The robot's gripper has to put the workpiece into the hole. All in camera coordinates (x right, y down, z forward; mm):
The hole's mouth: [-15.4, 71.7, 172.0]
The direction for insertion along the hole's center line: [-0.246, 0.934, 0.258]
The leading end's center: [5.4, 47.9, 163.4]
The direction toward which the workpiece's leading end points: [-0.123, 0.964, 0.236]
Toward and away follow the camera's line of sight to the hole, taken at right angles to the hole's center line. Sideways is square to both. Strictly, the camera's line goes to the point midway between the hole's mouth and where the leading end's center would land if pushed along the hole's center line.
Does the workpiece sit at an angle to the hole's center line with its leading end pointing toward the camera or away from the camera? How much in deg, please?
Toward, 1 degree

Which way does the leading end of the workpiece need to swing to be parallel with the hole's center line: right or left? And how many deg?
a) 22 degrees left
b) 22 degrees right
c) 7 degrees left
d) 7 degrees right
c

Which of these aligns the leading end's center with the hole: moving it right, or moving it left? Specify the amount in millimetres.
Left, 14.1 mm
